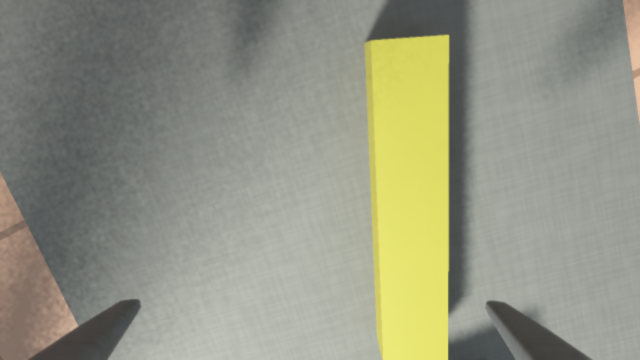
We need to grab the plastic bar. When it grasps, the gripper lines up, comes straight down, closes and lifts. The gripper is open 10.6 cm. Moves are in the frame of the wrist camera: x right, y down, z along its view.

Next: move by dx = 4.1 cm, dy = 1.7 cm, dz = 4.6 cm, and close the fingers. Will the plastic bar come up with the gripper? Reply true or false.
false

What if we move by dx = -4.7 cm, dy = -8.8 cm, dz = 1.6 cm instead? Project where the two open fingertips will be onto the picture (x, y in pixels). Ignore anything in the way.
[22, 34] and [332, 37]

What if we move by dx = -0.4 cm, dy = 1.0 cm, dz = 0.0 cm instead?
[129, 336] and [474, 337]

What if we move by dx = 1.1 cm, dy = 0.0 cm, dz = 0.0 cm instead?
[176, 304] and [520, 305]

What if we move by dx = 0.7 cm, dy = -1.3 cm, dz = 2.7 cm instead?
[189, 248] and [477, 249]

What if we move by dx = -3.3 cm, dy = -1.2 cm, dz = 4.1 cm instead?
[97, 246] and [365, 248]

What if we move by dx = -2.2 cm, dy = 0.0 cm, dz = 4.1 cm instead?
[127, 276] and [393, 277]
